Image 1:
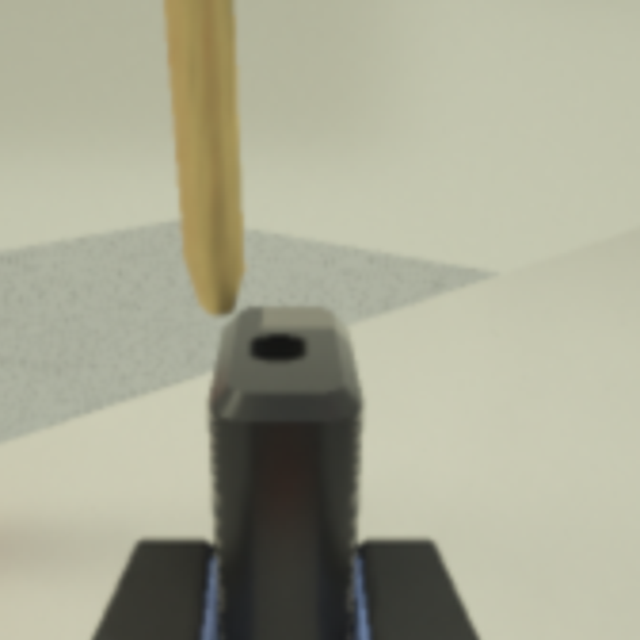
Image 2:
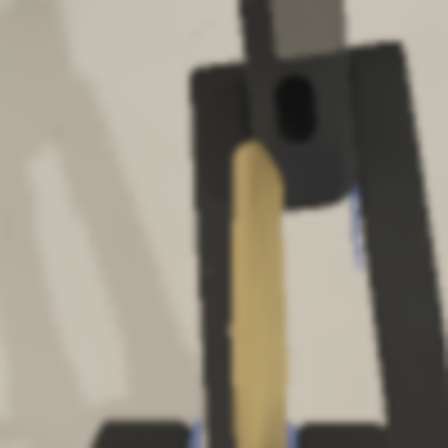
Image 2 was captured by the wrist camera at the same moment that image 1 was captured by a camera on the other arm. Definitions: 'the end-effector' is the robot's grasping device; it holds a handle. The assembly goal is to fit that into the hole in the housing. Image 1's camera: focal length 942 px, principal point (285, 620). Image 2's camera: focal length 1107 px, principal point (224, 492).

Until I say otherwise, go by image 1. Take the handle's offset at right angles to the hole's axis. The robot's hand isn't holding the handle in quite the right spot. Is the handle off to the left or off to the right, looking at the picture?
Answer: It's off to the left.
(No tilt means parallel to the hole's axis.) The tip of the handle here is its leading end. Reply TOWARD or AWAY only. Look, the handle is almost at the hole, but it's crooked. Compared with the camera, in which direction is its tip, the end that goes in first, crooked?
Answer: AWAY
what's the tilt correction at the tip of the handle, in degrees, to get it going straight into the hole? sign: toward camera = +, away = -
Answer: +7°
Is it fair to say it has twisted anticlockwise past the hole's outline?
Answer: Yes
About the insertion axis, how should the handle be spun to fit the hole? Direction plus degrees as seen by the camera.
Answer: CW 23°
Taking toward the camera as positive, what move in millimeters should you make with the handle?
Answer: -4.1 mm
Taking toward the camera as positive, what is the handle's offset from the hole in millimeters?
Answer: 4.1 mm
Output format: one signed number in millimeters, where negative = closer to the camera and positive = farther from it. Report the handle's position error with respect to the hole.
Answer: -4.1
